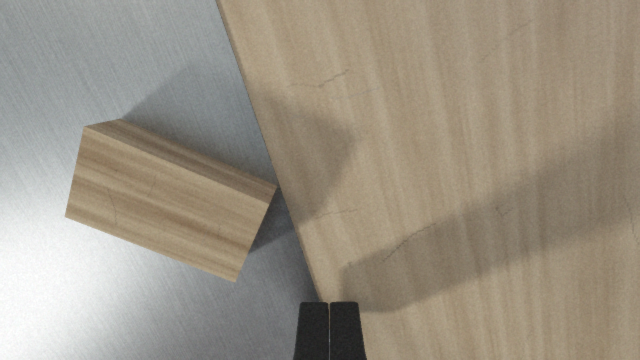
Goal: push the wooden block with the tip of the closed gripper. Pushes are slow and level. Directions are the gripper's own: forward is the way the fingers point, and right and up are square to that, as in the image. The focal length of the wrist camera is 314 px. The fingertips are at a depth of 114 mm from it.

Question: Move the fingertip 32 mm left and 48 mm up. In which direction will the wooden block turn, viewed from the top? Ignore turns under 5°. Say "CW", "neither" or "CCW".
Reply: CCW

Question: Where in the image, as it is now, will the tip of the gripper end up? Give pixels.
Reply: (226, 203)

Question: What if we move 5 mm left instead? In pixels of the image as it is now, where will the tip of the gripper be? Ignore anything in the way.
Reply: (314, 324)
